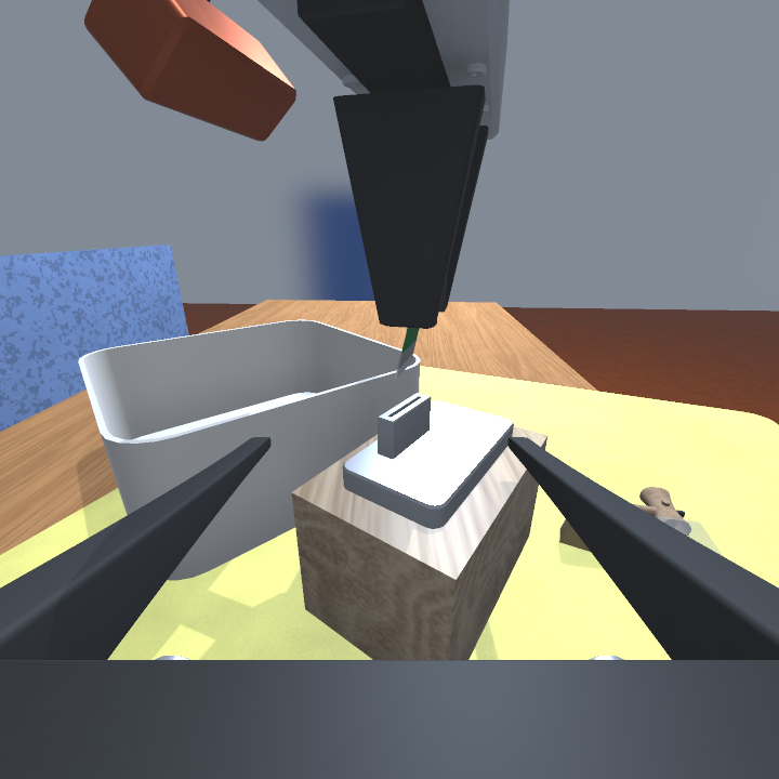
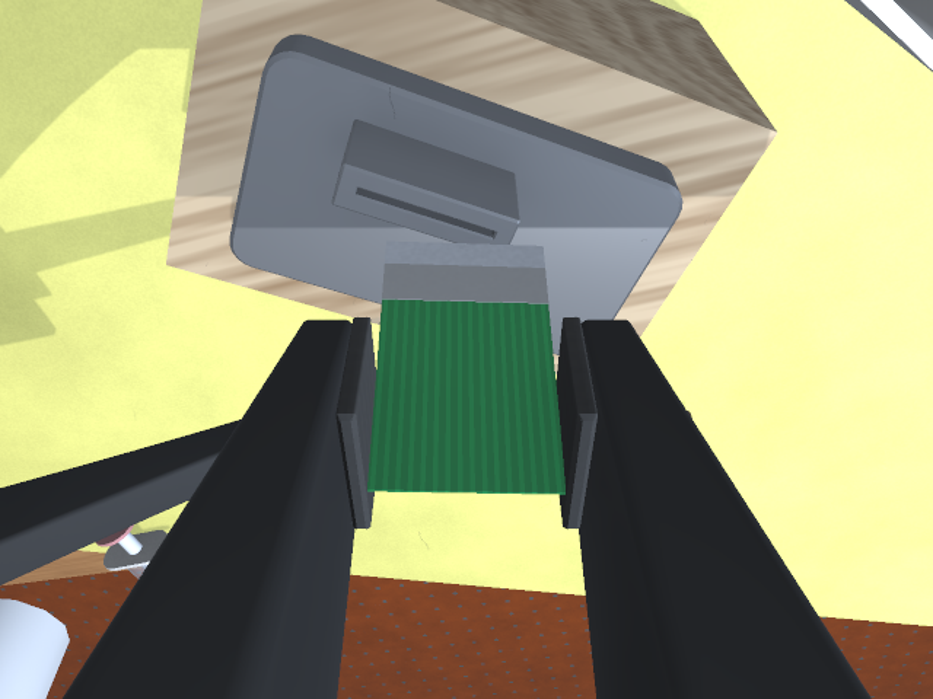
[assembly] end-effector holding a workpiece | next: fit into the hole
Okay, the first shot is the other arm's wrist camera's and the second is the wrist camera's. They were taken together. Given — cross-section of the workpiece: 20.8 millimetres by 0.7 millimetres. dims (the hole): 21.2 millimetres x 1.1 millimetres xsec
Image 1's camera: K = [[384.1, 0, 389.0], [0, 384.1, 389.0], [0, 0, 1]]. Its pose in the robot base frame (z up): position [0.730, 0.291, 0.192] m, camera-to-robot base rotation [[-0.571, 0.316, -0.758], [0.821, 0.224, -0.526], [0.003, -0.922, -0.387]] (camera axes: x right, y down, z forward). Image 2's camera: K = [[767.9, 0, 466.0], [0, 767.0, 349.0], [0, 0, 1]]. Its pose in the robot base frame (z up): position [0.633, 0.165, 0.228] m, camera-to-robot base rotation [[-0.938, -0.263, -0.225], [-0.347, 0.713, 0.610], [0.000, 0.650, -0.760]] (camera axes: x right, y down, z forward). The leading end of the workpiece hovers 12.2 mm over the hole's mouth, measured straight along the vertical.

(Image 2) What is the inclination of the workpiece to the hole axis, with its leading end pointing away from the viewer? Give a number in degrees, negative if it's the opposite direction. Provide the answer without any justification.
-12
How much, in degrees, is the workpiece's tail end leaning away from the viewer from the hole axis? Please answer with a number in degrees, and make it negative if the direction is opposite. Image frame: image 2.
12
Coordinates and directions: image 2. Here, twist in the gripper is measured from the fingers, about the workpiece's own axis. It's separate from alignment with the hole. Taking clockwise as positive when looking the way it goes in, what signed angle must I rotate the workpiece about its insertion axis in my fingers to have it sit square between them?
-3°
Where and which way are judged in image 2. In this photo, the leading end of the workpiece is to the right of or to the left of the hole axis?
right
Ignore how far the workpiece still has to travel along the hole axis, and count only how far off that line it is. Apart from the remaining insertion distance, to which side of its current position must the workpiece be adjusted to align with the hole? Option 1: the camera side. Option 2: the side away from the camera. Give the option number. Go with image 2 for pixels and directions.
2
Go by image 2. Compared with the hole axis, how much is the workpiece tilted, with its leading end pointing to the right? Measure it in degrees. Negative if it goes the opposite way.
-1
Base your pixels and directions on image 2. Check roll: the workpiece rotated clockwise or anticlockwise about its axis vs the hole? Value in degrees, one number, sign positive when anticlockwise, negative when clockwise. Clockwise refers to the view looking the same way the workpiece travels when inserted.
17
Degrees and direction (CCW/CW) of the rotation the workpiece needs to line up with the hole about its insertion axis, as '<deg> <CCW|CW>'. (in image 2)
17 CW
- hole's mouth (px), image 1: (405,406)
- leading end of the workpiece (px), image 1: (403,370)
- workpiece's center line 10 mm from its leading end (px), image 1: (409,345)
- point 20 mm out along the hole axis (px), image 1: (406,355)
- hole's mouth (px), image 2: (426,214)
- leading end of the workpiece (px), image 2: (465,245)
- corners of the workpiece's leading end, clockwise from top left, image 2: (388,241), (541,245), (540,249), (388,244)
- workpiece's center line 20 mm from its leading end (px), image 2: (466,367)
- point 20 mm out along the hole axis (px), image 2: (420,295)
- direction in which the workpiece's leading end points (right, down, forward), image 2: [-0.01, -0.80, 0.60]
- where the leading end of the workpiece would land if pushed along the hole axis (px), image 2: (465,199)
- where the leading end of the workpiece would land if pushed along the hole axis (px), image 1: (402,399)
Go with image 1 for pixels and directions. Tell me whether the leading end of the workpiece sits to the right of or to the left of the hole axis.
left
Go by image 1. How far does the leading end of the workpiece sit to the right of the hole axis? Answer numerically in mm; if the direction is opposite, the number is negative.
-1.2
